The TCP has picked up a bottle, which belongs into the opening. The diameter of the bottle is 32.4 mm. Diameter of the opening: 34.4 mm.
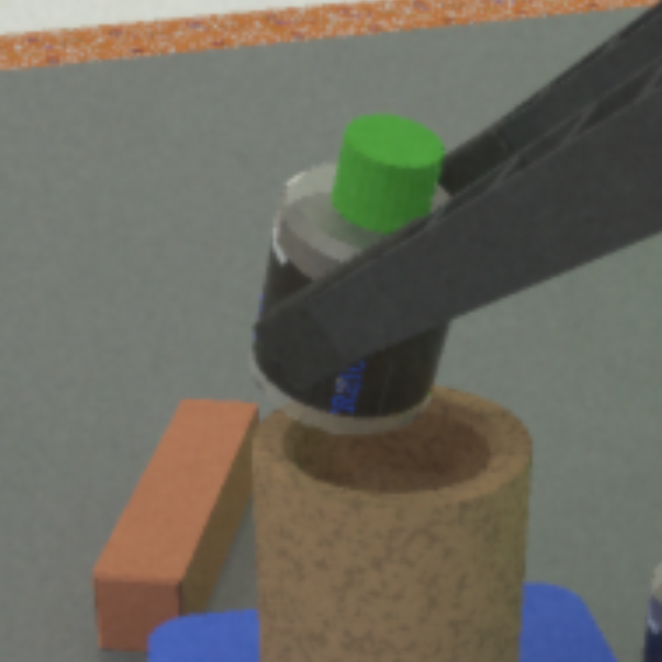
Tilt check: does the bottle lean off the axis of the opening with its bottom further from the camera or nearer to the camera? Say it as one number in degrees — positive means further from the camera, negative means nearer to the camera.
11.7
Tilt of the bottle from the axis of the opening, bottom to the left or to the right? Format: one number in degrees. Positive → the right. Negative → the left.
-11.1
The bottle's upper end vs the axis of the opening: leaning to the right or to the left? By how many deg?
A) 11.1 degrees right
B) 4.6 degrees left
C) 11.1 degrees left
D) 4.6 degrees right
A
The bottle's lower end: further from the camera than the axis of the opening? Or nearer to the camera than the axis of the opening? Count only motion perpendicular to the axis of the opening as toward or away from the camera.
Further
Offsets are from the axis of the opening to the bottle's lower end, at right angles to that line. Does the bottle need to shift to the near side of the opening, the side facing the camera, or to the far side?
near
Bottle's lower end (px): (338, 384)
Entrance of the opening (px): (392, 440)
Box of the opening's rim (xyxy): [293, 398, 490, 487]
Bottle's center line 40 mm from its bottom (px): (384, 187)
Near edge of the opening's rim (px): (393, 487)
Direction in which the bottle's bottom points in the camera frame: [-0.18, 0.71, 0.68]
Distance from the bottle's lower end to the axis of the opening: 14.3 mm
